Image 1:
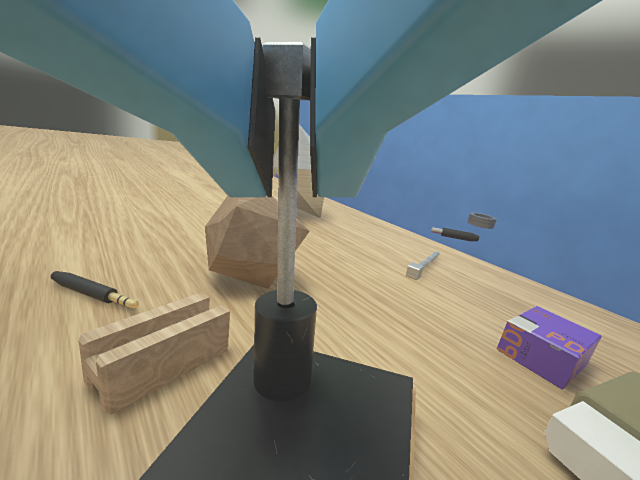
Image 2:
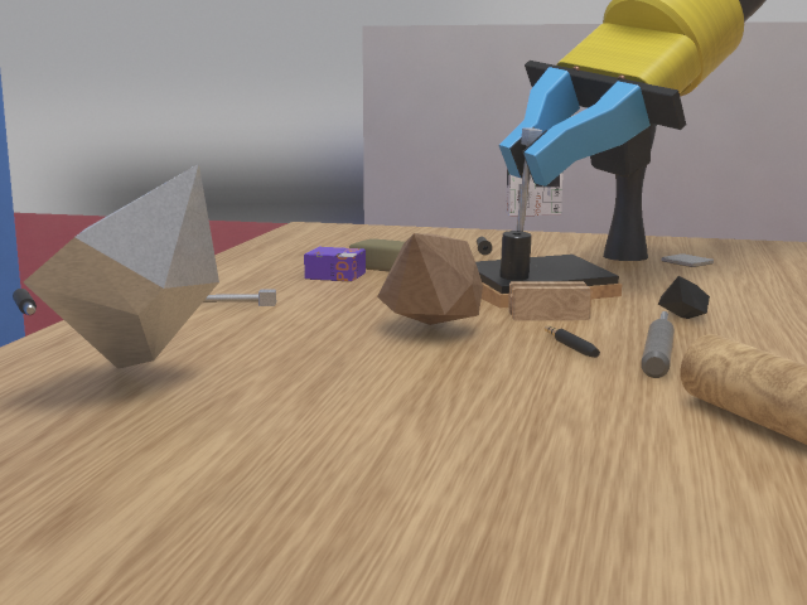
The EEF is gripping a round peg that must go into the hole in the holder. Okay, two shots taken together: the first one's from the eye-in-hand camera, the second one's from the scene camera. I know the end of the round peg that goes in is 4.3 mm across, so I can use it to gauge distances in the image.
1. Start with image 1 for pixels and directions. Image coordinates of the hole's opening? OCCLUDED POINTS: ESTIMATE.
(286, 302)
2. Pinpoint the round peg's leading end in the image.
(285, 302)
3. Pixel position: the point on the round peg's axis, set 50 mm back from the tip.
(289, 91)
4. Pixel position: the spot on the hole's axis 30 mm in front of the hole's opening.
(291, 191)
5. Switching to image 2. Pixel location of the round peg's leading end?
(519, 231)
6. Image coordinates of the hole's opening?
(517, 234)
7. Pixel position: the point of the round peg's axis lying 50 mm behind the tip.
(530, 143)
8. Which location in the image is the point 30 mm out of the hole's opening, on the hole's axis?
(520, 181)
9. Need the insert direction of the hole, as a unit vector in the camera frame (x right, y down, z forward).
[-0.03, 0.95, 0.30]
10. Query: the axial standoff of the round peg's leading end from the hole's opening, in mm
1.3 mm
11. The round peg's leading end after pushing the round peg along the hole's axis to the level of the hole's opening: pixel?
(519, 233)
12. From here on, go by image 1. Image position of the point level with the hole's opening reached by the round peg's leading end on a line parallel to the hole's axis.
(285, 306)
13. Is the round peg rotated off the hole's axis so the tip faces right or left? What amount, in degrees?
right, 1°
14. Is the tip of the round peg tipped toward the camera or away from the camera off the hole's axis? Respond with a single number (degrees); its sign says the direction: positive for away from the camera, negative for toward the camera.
+4
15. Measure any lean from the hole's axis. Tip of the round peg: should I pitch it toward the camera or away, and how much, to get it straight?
Toward, 4°
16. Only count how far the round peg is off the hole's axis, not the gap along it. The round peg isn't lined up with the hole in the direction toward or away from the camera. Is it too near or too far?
Too near
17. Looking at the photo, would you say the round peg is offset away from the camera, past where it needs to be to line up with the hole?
No
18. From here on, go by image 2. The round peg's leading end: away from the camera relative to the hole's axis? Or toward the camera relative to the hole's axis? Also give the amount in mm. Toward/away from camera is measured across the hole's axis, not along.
away, 1.2 mm
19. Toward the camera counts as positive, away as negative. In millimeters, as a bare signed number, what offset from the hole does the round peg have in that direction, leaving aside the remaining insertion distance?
-1.2
